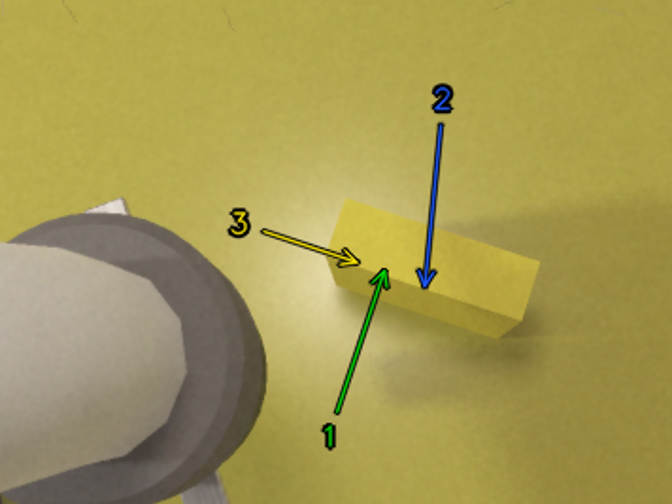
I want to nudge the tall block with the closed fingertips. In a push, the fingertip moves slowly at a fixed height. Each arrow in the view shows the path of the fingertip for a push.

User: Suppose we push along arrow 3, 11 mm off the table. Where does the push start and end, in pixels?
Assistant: From (263, 231) to (356, 262)

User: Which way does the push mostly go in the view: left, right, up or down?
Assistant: right

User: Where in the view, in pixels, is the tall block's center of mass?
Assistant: (428, 274)

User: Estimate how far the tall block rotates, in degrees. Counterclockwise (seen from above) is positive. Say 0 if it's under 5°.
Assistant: 0
